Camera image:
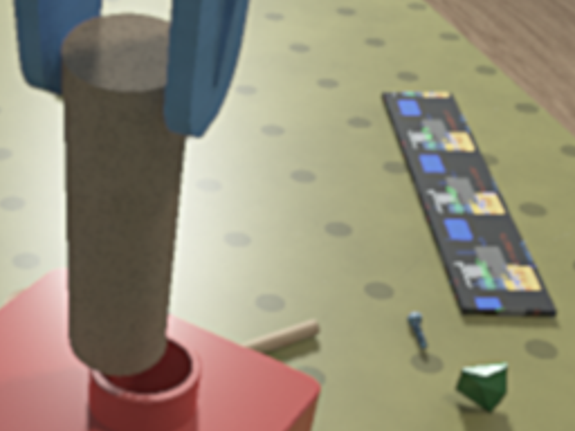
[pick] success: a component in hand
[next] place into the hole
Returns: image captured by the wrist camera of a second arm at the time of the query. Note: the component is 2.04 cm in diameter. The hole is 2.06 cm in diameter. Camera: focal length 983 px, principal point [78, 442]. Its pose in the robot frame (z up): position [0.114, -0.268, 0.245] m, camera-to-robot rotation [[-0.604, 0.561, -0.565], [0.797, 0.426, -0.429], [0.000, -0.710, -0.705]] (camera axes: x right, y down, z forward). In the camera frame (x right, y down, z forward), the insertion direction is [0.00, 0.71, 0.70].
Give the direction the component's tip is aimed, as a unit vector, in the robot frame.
[-0.14, -0.10, -0.98]
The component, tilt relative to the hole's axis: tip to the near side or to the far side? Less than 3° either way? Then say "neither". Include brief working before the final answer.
If it were straight, the component would be seen about 51° from end-on
It's seen about 41° from end-on
Its tail end leans 51 - 41 = 10° to the near side, so its tip points to the far side
=> Far side
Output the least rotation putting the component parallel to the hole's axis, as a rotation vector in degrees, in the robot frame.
[6, -8, 0]
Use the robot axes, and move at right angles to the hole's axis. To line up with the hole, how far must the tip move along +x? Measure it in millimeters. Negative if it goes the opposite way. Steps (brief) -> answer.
Move right ≈ 6.0 mm, along [-0.55, 0.84, 0.00]
Move to the far side ≈ 0.8 mm, along [-0.84, -0.55, 0.00]
x: 6.0 × -0.55 + 0.8 × -0.84 = -4.0 mm
=> -4.0
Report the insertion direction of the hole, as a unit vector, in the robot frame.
[0.00, 0.00, -1.00]
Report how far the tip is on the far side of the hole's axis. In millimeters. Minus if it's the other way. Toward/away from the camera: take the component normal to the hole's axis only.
-0.8
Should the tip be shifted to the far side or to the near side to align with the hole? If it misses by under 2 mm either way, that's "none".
none
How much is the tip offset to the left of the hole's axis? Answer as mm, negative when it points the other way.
6.0
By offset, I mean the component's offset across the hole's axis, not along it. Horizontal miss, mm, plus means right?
-6.0 mm
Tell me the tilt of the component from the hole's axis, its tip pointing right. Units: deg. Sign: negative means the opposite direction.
0
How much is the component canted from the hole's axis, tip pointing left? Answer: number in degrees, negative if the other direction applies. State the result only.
0
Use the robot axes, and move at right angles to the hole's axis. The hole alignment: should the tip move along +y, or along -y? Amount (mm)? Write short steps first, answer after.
Move right ≈ 6.0 mm, along [-0.55, 0.84, 0.00]
Move to the far side ≈ 0.8 mm, along [-0.84, -0.55, 0.00]
y: 6.0 × 0.84 + 0.8 × -0.55 = 4.6 mm
=> +y, 4.6 mm
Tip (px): [117, 337]
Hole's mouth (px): [144, 362]
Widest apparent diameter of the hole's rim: 97 px
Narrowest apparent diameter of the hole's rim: 62 px
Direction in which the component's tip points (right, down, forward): [0.01, 0.58, 0.82]
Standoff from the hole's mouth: 7.3 mm
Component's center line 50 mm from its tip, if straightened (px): [125, 106]
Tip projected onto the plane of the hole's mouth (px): [116, 364]
